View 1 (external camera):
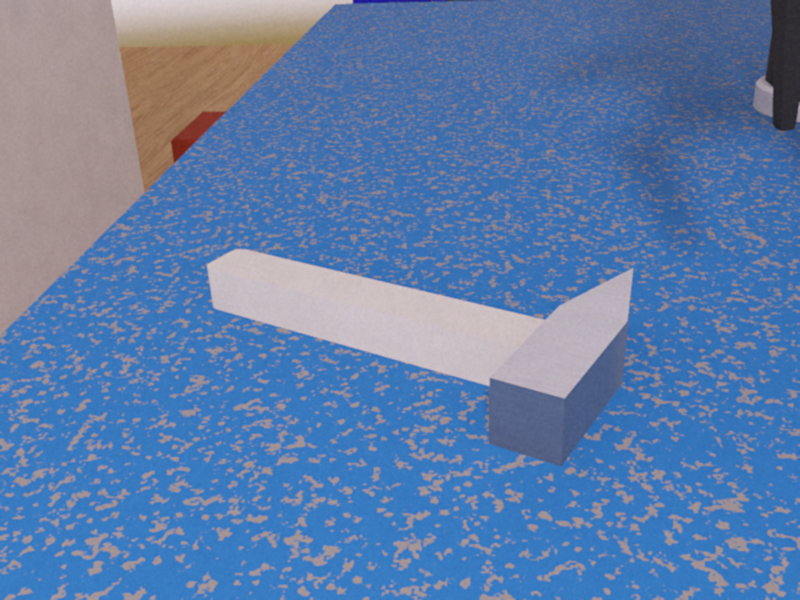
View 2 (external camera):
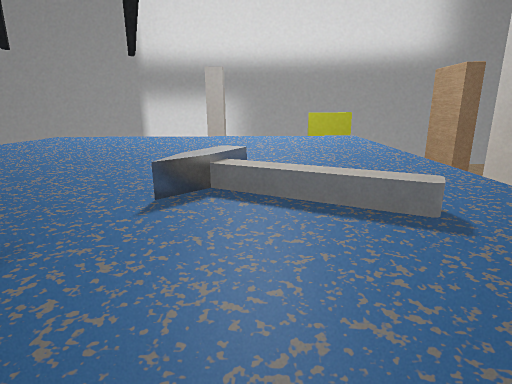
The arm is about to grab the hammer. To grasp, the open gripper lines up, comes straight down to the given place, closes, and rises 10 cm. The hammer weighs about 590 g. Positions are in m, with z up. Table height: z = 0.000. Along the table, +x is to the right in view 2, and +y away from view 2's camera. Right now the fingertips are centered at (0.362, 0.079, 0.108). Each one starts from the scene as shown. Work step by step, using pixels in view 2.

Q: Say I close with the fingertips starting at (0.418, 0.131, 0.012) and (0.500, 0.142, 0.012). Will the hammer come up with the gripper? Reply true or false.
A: Open fingertips: (169, 161) and (249, 159)
Their height above the table: 0.012 m
Way in: clear.
Between the pads: nothing. They close 0.004 m to the side of it.
Answer: false

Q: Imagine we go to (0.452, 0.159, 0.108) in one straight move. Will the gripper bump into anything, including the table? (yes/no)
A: Path of the gripper's tip: (72, 52) to (202, 65)
Height above the table: 0.108 m to 0.108 m
Nothing is in the way.
Answer: no
